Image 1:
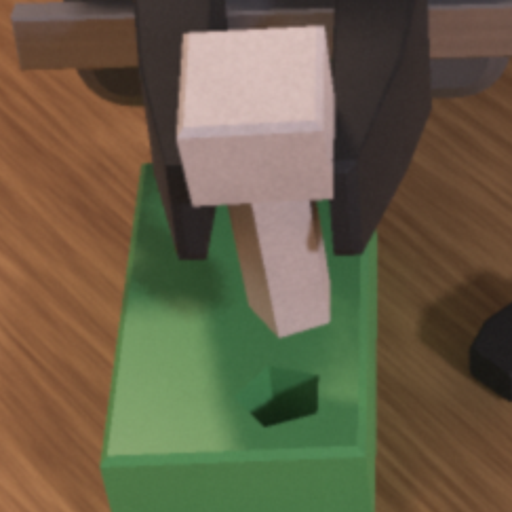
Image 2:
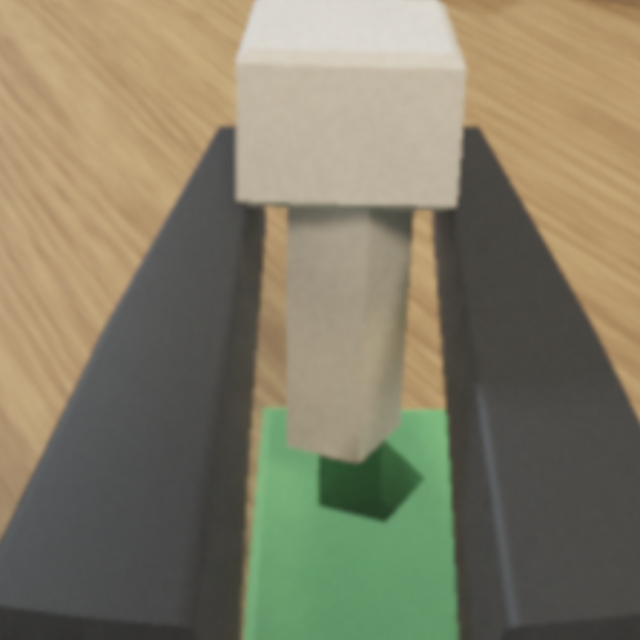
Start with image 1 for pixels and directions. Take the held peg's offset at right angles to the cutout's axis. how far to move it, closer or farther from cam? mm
closer, 4 mm
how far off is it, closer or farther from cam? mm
farther, 4 mm
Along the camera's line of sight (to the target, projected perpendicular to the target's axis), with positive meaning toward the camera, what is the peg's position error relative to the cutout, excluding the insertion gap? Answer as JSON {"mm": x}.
{"mm": -4}
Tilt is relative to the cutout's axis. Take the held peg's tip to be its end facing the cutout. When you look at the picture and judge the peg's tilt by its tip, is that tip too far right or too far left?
The tip is too far right.
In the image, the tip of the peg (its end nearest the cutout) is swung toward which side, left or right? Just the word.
right
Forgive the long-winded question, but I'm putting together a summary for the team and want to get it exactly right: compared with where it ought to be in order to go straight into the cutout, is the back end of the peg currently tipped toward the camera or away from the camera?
Toward
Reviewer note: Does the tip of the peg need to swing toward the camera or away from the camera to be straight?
The tip needs to swing 9° toward the camera.
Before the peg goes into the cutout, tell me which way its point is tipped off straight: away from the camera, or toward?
Away
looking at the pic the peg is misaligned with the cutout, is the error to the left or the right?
to the right
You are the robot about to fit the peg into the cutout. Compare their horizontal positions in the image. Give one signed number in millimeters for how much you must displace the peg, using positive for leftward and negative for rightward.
+4 mm
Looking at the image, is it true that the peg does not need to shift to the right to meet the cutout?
Yes
